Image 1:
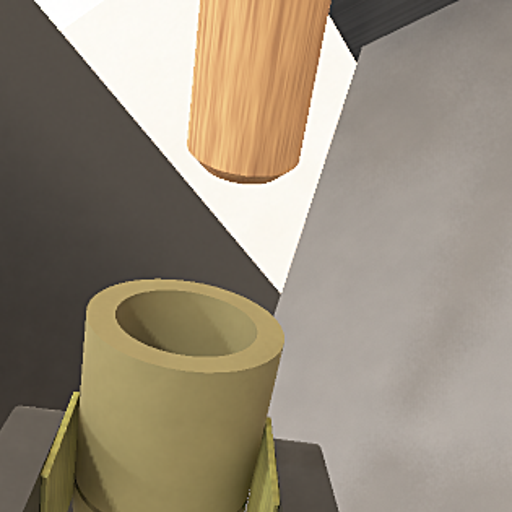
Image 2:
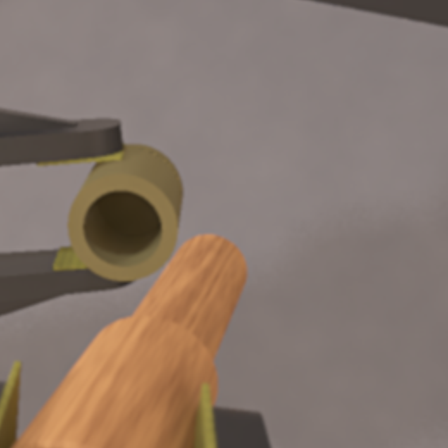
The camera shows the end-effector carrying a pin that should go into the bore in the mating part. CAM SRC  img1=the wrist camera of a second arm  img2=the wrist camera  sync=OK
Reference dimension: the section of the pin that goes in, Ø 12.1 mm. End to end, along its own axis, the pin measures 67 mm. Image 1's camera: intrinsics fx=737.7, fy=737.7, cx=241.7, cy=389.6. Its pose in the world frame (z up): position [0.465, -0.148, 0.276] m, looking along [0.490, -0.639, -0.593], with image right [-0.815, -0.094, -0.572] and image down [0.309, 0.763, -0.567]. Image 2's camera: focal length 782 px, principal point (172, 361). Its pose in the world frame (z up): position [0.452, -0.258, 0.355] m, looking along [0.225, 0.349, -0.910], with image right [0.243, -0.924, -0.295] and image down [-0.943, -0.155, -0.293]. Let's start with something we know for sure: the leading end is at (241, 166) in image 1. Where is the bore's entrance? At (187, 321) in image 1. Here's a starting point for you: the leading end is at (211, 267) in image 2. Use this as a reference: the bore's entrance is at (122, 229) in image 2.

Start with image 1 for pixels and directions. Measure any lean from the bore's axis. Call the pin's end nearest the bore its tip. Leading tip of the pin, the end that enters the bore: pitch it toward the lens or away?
Toward the lens
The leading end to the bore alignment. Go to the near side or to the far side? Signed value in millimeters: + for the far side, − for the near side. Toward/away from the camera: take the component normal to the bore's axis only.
-15.6
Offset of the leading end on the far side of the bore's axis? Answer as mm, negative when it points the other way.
15.6
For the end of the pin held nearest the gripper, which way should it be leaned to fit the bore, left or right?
right
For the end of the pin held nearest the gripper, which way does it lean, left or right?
left
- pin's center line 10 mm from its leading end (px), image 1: (255, 70)
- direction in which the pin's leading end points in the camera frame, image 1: [-0.14, 0.75, 0.65]
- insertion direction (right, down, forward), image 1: [-0.18, 0.84, 0.51]
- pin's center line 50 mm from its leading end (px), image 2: (126, 423)
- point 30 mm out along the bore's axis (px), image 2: (99, 297)
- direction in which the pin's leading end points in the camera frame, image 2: [0.22, -0.44, 0.87]
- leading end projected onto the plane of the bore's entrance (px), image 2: (212, 243)
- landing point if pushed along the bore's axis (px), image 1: (223, 266)
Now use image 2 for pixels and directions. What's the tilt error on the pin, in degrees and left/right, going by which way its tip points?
10.1° right
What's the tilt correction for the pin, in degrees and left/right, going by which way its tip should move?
10.1° left
